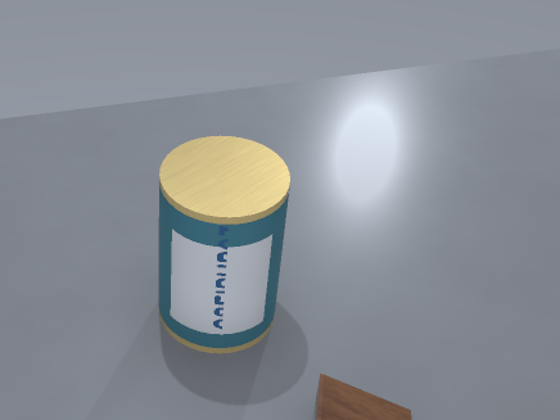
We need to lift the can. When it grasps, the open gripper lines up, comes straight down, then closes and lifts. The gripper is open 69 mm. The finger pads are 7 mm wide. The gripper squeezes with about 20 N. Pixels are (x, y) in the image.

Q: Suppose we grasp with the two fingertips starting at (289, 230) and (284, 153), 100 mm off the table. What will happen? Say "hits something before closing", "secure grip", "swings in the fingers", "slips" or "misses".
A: slips
